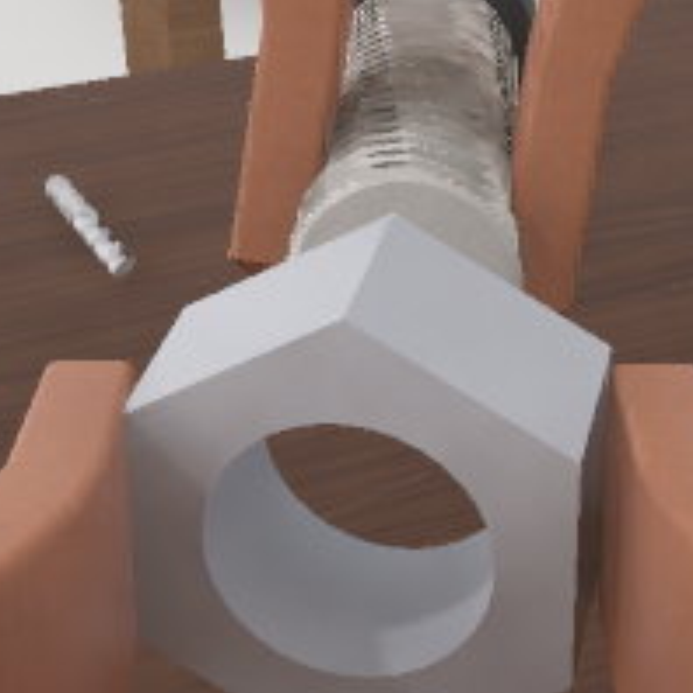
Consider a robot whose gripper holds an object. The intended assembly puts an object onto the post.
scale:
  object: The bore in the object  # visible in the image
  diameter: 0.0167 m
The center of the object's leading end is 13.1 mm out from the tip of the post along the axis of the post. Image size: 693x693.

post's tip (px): (403, 288)
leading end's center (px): (395, 432)
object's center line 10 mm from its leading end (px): (360, 520)
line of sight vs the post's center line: 21°
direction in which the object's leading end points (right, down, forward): [0.21, -0.49, 0.84]
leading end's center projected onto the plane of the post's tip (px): (403, 350)
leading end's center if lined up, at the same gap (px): (395, 366)
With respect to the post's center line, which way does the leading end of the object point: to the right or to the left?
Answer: right
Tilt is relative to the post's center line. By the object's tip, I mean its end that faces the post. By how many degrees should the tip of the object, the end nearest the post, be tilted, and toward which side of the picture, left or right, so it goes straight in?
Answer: 9° to the left
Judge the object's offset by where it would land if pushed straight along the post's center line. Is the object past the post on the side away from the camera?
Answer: Yes
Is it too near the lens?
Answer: No
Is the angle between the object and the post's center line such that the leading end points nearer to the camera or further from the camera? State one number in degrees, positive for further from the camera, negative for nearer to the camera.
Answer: -7
